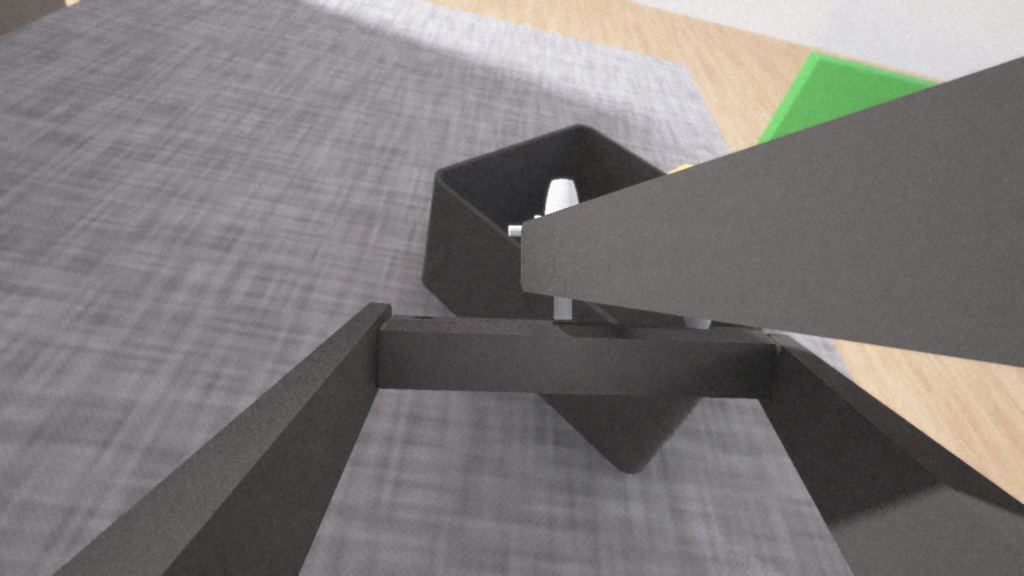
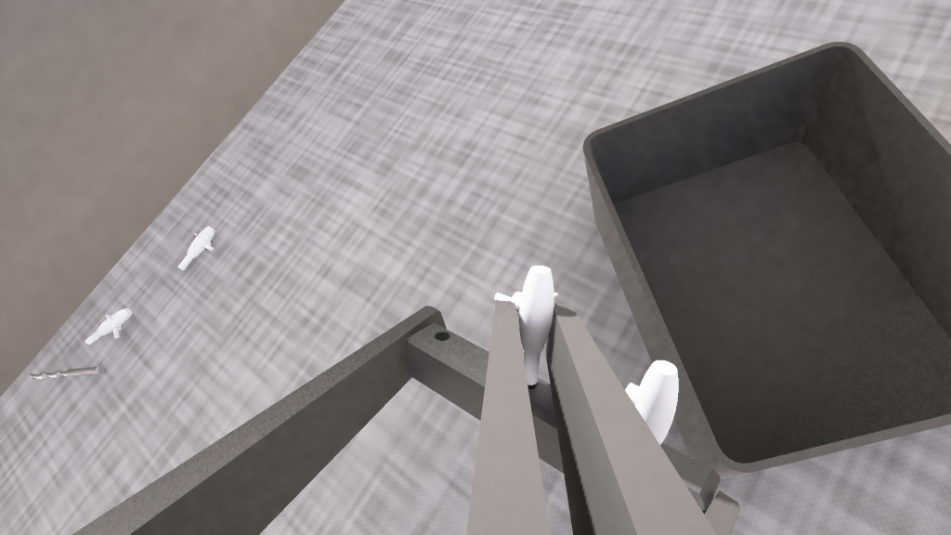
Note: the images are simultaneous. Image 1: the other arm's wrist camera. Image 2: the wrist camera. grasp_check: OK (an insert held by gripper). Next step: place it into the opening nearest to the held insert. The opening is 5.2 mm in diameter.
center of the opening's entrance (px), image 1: (563, 322)
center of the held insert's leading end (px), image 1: (563, 319)
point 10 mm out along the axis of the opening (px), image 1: (564, 282)
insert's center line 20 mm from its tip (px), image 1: (562, 239)
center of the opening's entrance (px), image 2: (529, 383)
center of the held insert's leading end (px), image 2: (529, 380)
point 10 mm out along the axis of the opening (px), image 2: (532, 354)
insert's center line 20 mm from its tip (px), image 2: (535, 318)
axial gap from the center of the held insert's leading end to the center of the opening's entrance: 0.9 mm
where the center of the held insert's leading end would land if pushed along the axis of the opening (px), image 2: (529, 383)
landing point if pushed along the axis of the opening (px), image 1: (562, 322)
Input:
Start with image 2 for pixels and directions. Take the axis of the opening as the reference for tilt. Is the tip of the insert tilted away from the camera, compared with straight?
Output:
No
